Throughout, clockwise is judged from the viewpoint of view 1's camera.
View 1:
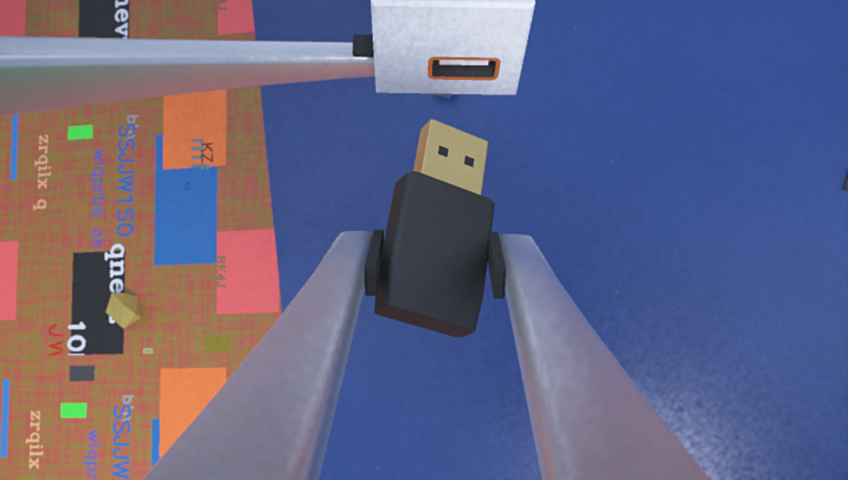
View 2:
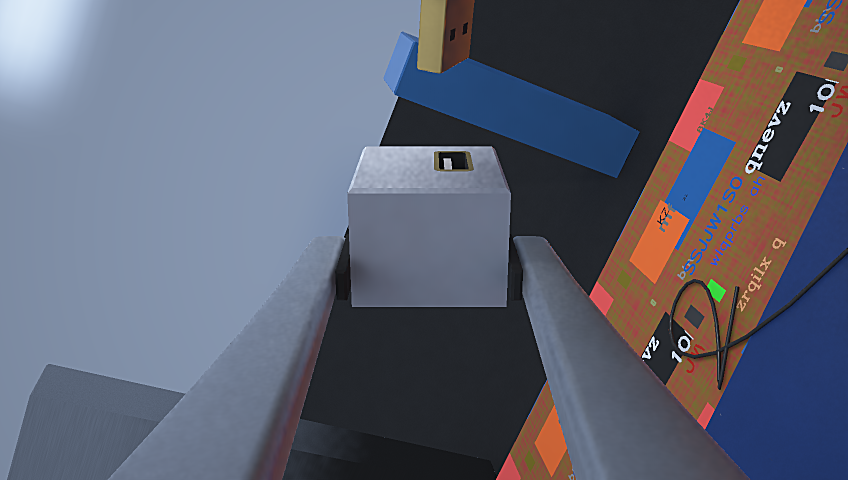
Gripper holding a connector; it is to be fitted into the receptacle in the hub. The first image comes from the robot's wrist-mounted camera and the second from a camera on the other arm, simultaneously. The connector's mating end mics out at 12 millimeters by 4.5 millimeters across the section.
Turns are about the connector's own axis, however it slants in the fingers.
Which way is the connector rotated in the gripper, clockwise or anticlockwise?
clockwise
